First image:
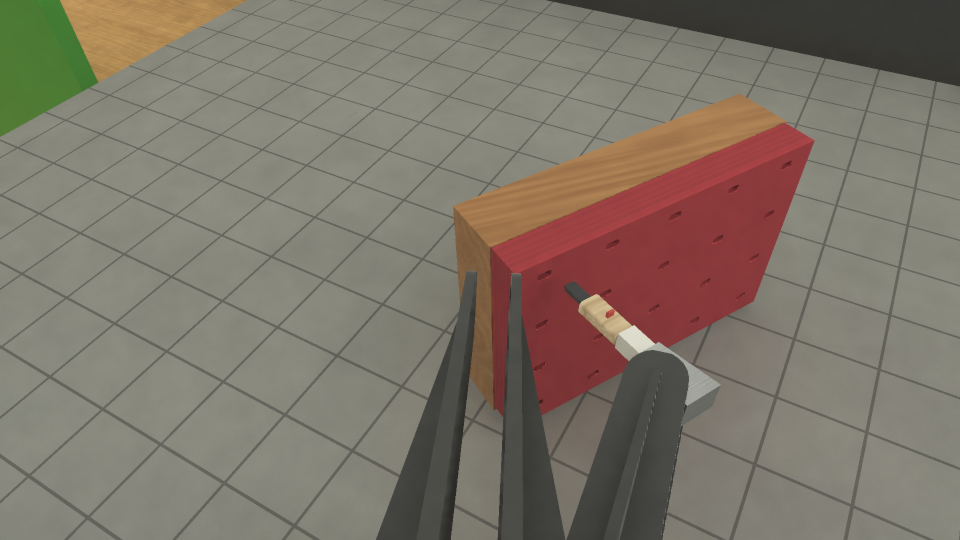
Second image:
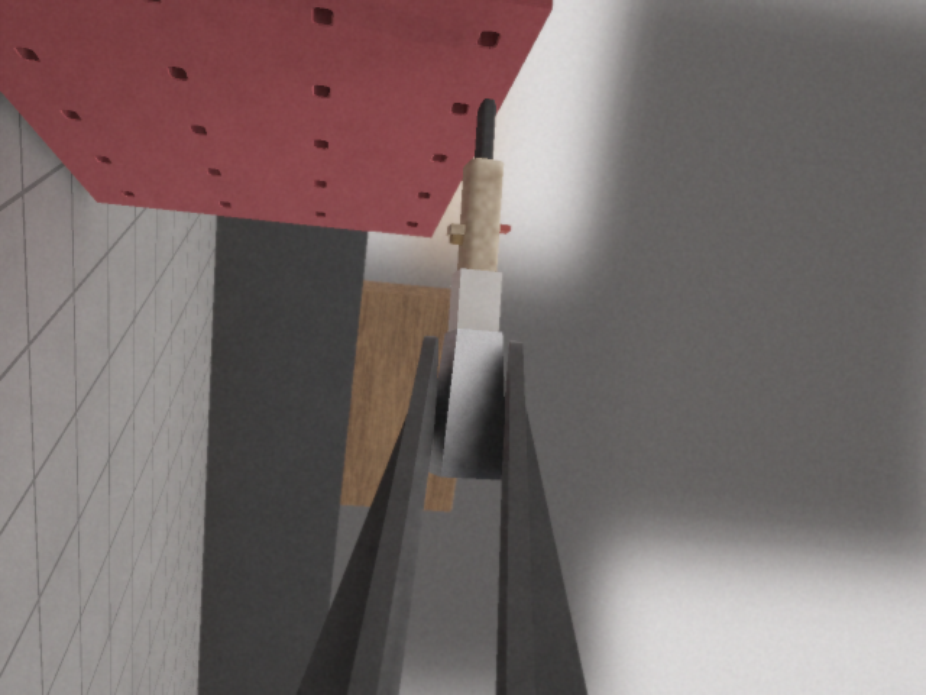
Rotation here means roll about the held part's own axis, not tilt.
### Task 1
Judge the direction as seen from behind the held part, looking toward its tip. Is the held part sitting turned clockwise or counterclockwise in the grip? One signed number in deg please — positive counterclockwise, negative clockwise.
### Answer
-14

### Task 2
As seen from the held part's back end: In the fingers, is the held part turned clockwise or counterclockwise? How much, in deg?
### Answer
clockwise, 14 deg

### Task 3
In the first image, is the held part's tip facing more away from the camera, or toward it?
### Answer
away

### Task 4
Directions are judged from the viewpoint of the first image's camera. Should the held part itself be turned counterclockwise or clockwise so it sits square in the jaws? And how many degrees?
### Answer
counterclockwise, 14 deg
